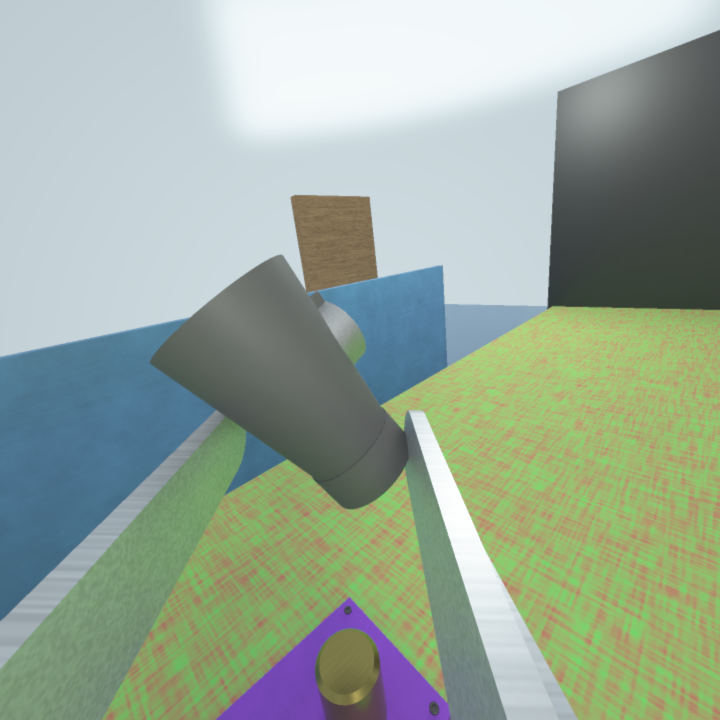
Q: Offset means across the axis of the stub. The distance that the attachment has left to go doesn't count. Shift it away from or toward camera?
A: Toward

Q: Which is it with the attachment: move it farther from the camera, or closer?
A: Move it closer to the camera, 14.6 mm.

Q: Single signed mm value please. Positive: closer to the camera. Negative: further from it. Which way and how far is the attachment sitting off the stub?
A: -14.6

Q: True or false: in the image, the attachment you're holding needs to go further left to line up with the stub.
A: True

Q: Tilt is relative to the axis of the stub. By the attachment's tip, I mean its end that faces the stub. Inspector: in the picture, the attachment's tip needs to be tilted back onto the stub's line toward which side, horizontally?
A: Left

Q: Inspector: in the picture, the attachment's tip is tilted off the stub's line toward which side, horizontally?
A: Right

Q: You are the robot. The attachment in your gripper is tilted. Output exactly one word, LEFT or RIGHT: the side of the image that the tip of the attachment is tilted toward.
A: RIGHT
